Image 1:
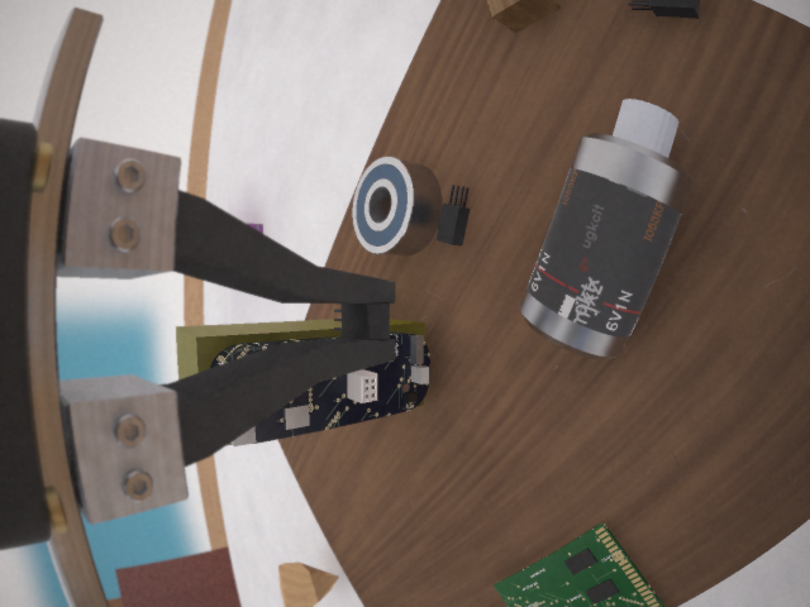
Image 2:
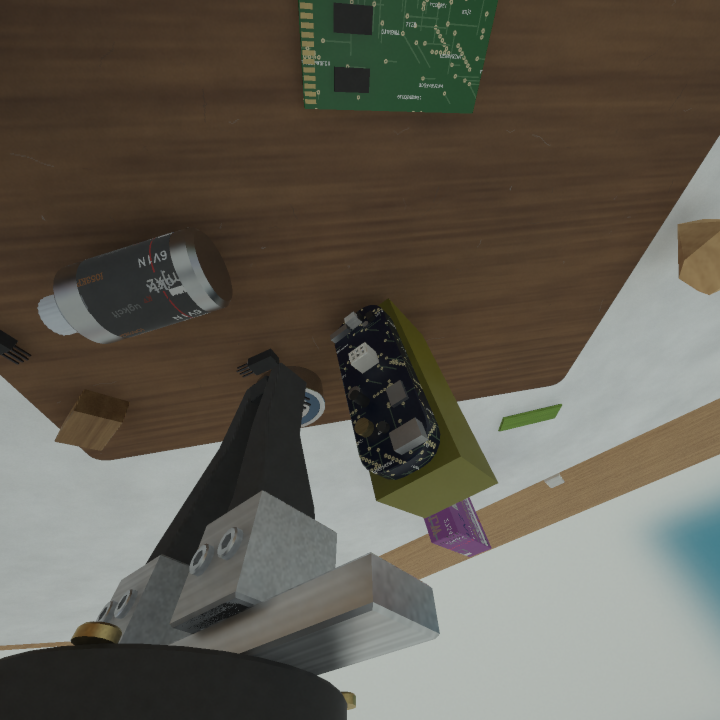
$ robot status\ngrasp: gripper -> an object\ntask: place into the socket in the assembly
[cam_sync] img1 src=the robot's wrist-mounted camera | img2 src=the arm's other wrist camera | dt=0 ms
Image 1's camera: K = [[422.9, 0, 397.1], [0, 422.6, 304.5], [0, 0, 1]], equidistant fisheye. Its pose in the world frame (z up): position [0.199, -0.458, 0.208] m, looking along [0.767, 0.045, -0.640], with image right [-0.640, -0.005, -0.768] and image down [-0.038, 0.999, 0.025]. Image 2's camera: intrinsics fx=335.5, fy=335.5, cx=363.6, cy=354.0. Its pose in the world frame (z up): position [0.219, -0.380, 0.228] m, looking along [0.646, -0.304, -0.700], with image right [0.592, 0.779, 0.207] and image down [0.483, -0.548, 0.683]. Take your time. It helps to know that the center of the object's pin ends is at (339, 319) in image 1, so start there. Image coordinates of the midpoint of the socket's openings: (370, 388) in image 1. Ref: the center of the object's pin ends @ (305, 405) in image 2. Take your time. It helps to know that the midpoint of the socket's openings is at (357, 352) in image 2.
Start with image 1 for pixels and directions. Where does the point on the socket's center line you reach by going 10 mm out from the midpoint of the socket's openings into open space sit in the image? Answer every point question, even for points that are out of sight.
(389, 394)
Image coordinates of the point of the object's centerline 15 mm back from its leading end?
(364, 320)
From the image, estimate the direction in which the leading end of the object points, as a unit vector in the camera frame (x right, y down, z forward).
[-0.54, 0.01, 0.84]
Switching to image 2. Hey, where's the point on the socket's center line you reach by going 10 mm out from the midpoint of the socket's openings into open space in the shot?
(342, 340)
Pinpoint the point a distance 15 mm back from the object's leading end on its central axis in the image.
(274, 394)
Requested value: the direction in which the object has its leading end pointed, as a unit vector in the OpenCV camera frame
[0.60, 0.37, 0.71]
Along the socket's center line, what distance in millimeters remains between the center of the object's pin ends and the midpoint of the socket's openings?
8 mm
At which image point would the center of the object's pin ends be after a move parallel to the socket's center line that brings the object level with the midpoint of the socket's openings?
(319, 413)
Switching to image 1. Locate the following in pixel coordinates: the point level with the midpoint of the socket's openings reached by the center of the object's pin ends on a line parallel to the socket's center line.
(324, 317)
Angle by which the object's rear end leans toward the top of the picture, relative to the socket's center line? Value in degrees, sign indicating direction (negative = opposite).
1
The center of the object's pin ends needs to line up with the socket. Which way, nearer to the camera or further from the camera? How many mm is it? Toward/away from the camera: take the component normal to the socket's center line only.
23 mm further
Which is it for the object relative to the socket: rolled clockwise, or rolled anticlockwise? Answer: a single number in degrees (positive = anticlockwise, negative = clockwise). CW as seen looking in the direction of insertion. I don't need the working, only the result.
-1
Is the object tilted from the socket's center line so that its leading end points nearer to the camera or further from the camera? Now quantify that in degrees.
7° further
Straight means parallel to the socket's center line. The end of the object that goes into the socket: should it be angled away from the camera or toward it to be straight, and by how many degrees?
Toward the camera, 7°
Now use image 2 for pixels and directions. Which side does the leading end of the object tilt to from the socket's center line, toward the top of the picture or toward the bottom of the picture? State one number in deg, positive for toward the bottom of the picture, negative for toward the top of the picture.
-6
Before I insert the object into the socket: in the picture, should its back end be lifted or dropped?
Lifted
